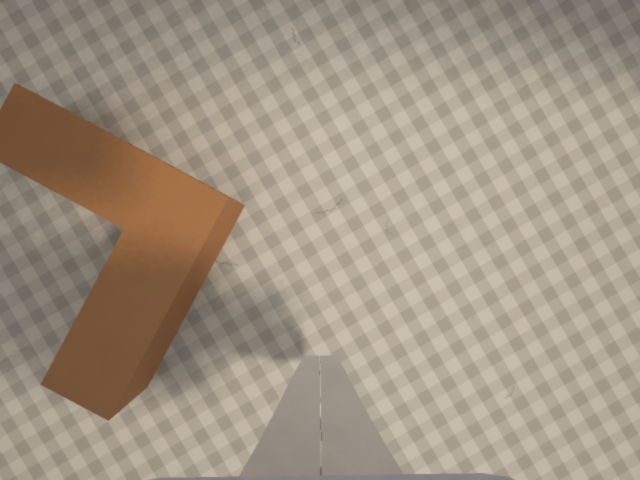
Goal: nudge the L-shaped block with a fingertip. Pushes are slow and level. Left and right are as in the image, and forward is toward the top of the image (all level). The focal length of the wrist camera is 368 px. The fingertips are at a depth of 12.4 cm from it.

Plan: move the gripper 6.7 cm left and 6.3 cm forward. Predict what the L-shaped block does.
It slides, and turns counterclockwise by about 30° (seen from above).
